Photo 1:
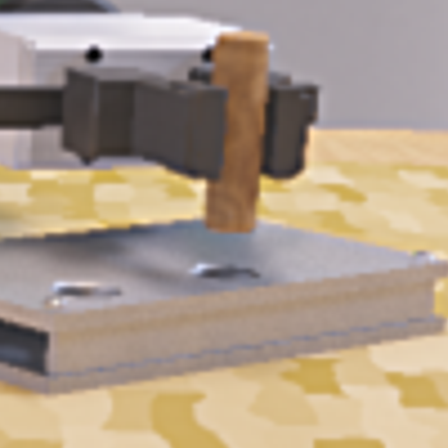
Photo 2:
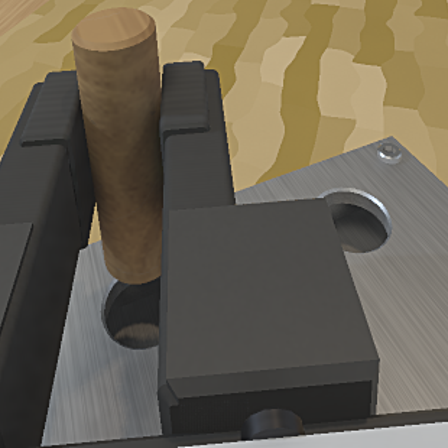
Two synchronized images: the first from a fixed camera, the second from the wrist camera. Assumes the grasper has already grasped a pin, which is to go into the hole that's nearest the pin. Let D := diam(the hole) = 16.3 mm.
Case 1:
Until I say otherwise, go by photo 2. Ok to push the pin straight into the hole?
Yes. It's lined up and straight, so push it straight in.
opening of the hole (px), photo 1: (224,273)
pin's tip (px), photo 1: (229,228)
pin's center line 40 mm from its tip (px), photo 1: (240,68)
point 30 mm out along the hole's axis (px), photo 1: (232,154)
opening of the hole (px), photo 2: (146,301)
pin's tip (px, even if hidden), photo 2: (140,253)
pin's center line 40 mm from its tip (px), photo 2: (118,69)
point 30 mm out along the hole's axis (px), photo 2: (130,177)
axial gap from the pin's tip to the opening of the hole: 11 mm
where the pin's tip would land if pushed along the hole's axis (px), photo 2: (146,297)
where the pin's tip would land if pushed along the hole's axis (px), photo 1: (226,273)

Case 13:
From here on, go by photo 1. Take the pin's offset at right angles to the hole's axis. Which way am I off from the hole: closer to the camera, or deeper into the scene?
Closer to the camera.

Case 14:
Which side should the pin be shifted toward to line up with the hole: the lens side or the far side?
the far side
